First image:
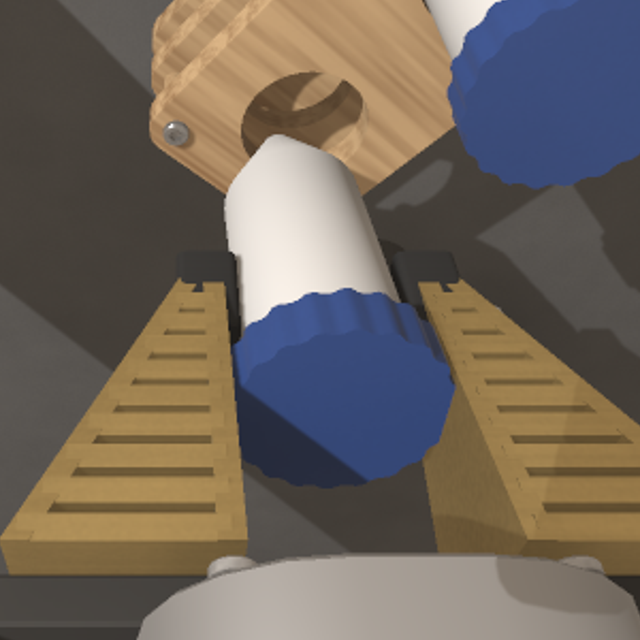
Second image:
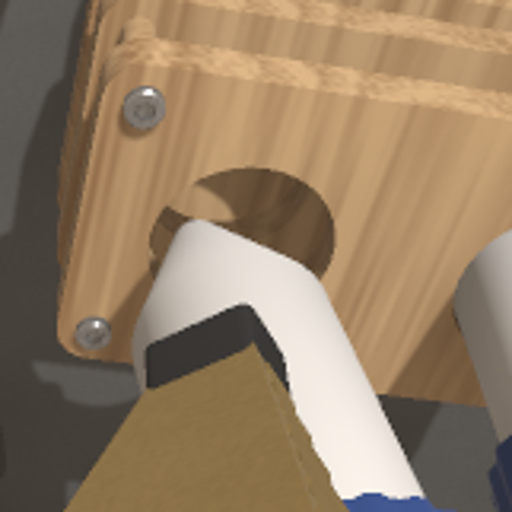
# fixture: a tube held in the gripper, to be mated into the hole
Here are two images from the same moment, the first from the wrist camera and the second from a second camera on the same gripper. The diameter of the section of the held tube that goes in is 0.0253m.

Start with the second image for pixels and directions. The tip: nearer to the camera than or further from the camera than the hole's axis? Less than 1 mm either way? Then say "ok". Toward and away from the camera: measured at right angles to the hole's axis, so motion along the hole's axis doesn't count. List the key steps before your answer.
The second image: tip at [195, 240], hole at [241, 249]
The first image: tip at [277, 147], hole at [304, 128]
Let g be the gap along the axis, d the offset away from the second image's camera, and s the offset to the right in the second image
s ≈ -6.0 mm
In the second image it looks -2.4 mm out along the axis: 0.6 g + 0.8 d + 0.02 s = -2.4
In the first image it looks -6.2 mm across the axis (right is positive): 0.82 d + 0.58 s = -6.2
Solving: g = 0.6 mm, d = -3.3 mm
So: Nearer

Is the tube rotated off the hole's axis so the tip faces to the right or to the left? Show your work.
Tip at [195, 240]
10 mm back along its center line: [210, 280]
If it were straight, that would be at [200, 284]
The difference has a component of 10.1 px to the right
At about 7.6 px/mm, that's 10.1 / 7.6 = 1.3 mm
Its rear end leans asin(1.3 / 10) = 7° that way, so its tip points to the left
So: Left

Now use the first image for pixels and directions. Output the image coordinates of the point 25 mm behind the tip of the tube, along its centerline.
[293, 212]

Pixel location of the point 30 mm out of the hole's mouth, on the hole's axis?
[322, 224]

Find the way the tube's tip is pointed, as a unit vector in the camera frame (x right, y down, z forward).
[-0.01, -0.63, 0.78]

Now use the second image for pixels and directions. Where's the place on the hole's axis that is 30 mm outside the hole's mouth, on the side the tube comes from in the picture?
[264, 394]

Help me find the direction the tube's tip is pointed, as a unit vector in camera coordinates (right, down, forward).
[-0.13, -0.68, 0.72]

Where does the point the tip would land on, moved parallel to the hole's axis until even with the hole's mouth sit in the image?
[195, 237]

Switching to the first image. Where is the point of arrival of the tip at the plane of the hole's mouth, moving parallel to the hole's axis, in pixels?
[277, 146]

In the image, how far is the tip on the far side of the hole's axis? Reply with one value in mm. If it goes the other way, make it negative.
3.2

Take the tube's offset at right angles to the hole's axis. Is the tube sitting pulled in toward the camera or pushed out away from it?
Pushed out away from the camera, 3.2 mm.
